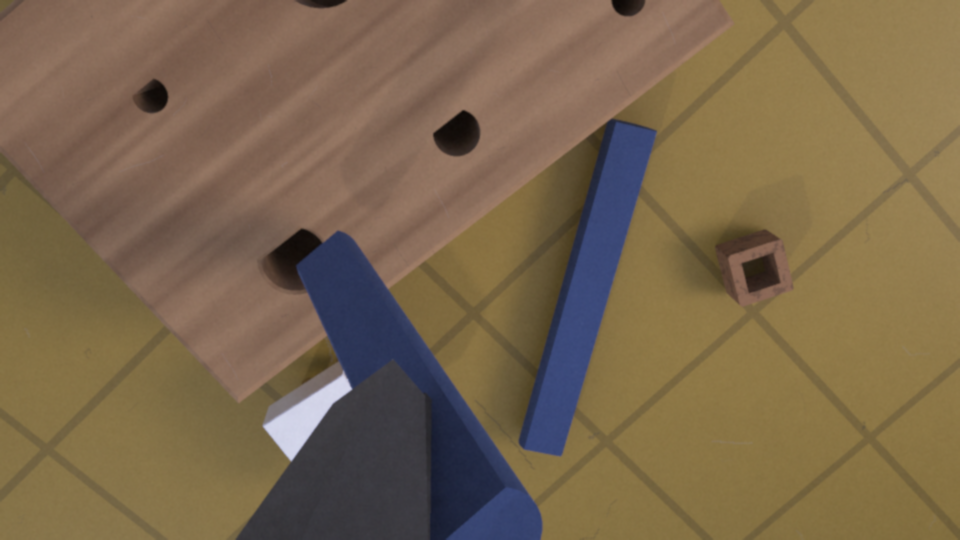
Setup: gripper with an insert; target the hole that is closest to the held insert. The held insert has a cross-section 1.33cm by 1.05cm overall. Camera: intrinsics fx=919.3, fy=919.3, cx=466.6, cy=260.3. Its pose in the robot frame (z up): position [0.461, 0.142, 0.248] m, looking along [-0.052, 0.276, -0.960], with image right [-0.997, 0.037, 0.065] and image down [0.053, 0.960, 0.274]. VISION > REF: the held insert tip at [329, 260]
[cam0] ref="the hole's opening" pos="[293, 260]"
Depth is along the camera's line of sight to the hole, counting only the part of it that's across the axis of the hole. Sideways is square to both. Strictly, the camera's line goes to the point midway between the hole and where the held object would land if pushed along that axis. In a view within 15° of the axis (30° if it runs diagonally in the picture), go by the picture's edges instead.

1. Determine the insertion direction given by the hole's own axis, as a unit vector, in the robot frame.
[0.00, 0.00, -1.00]
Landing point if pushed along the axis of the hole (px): [333, 246]

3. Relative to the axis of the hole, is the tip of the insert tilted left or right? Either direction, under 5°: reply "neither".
Left

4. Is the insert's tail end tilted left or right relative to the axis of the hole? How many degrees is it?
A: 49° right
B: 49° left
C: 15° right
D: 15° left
C
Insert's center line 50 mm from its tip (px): [387, 364]
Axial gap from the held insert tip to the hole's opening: 11 mm

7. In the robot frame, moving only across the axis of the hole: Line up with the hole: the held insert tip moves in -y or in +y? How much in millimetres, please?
+y, 3 mm

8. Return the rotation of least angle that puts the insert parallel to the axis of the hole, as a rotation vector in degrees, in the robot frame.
[4, 15, 0]
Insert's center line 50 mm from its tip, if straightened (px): [303, 350]

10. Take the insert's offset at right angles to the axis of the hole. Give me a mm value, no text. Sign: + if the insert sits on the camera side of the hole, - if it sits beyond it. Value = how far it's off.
6

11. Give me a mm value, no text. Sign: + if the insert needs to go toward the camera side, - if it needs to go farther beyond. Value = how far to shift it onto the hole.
-6
